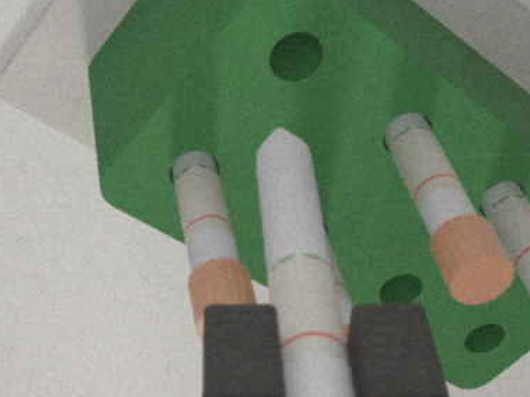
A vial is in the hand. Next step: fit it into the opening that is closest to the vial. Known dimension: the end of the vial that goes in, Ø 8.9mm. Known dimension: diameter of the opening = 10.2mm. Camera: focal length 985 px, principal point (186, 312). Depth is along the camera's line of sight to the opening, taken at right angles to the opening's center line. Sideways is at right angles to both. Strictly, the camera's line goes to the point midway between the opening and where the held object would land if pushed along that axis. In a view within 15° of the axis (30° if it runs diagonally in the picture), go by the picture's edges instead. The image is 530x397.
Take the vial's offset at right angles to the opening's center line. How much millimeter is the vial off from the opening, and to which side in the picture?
7.4 mm to the left
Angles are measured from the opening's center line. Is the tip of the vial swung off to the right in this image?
Yes.
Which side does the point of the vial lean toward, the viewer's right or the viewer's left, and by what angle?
The viewer's right, 5°
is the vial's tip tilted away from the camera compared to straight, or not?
yes
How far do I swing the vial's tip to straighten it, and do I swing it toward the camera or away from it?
6°, toward the camera
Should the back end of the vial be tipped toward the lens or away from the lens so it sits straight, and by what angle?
Away from the lens, 6°
